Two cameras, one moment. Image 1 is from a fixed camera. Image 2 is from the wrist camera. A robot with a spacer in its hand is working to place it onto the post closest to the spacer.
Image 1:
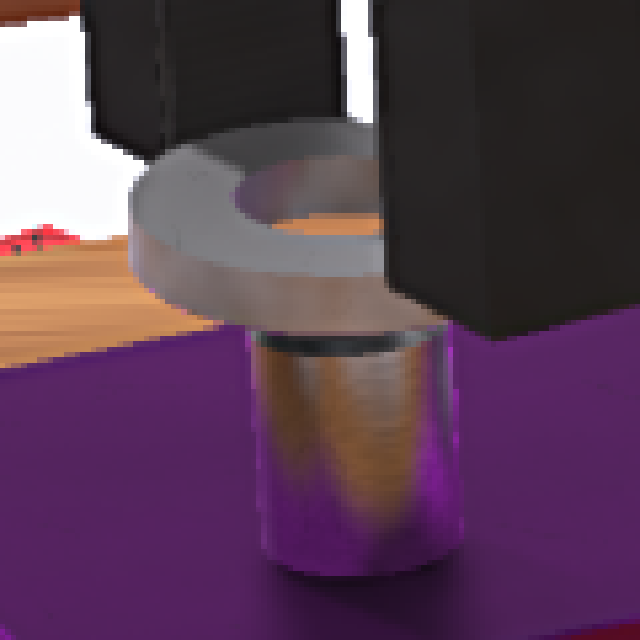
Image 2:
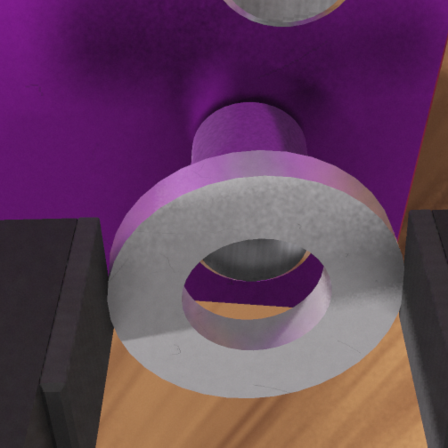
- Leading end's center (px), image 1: (341, 255)
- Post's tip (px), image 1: (348, 311)
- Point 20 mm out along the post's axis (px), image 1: (331, 47)
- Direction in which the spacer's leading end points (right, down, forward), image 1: [0.01, 0.97, 0.25]
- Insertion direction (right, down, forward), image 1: [0.06, 0.98, 0.19]
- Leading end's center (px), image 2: (252, 267)
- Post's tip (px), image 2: (251, 239)
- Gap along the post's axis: 4.4 mm
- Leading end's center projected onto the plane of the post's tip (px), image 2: (251, 240)
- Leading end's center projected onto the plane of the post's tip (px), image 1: (344, 312)

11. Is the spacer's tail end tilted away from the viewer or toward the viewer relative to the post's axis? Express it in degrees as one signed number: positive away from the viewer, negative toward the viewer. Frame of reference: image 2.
-0.8

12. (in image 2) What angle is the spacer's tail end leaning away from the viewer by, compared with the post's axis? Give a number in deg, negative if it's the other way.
-0.8

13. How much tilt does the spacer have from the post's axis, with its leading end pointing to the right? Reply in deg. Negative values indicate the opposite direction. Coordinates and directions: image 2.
-4.6

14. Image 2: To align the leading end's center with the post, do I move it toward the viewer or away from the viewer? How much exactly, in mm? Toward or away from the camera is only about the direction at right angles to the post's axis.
Toward, 0.3 mm

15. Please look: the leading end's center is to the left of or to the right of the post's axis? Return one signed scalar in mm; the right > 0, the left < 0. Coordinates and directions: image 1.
-0.2
